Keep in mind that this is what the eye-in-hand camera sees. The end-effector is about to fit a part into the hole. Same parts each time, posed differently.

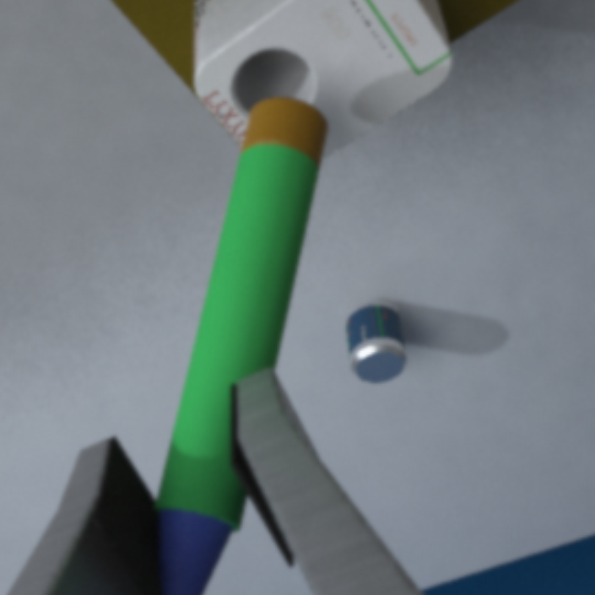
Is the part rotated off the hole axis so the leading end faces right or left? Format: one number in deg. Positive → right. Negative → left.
16

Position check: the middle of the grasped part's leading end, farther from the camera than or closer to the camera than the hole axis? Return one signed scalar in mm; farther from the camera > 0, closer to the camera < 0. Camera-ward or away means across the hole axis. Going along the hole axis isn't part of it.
-1

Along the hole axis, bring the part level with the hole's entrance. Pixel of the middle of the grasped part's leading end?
(286,82)

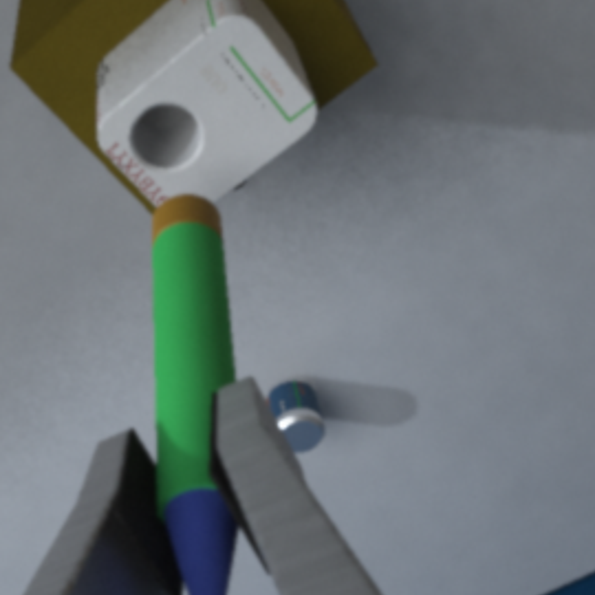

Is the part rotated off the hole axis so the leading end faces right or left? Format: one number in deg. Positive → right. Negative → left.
3

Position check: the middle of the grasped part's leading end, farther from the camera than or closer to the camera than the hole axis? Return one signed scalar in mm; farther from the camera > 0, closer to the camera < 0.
10

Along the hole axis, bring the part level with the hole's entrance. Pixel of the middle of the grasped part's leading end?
(179,171)

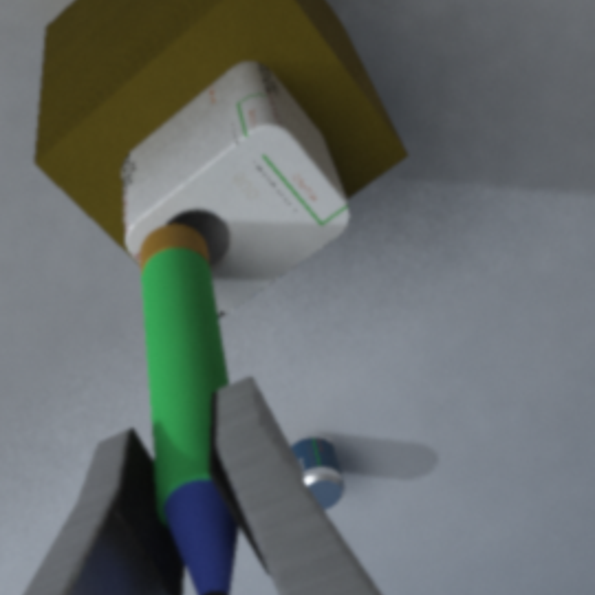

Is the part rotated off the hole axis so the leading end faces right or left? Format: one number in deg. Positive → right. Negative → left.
0

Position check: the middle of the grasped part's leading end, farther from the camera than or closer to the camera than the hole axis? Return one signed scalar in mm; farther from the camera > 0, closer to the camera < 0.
1

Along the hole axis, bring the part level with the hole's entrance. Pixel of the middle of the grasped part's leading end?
(172,248)

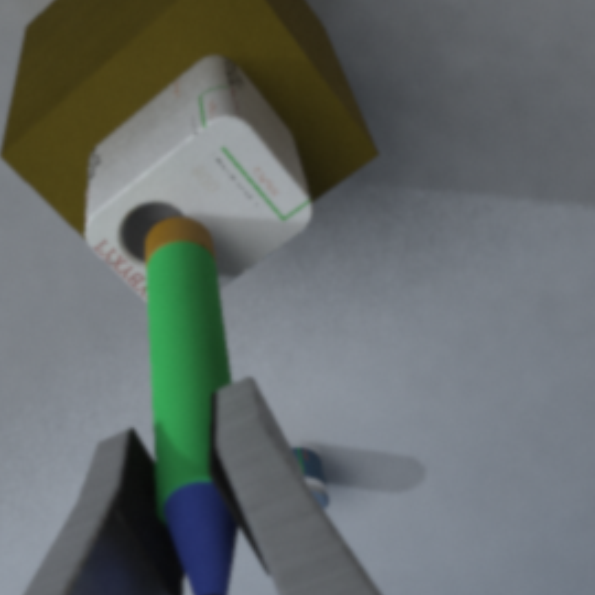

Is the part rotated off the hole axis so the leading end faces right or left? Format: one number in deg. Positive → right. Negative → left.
0

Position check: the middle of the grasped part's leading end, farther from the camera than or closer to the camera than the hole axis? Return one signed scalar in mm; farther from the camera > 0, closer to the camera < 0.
3

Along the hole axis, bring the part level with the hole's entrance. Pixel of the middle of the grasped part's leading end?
(178,243)

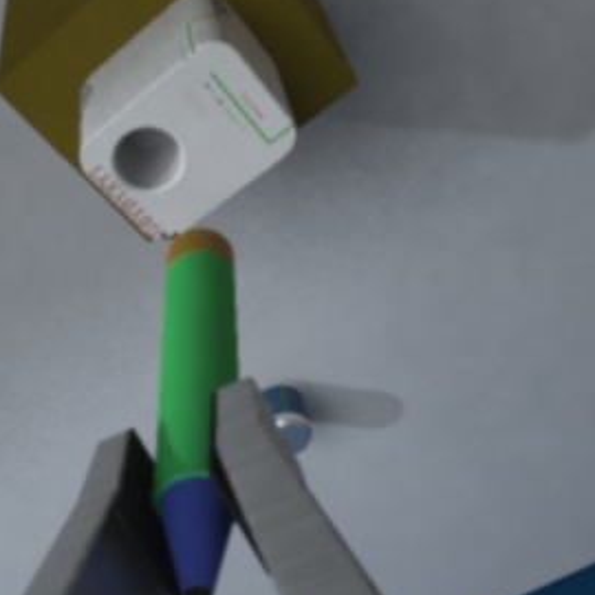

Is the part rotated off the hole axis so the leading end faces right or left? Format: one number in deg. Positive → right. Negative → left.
5

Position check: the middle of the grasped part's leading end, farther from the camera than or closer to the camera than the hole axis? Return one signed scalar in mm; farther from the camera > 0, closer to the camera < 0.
15

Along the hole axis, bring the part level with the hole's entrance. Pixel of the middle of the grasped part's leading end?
(192,205)
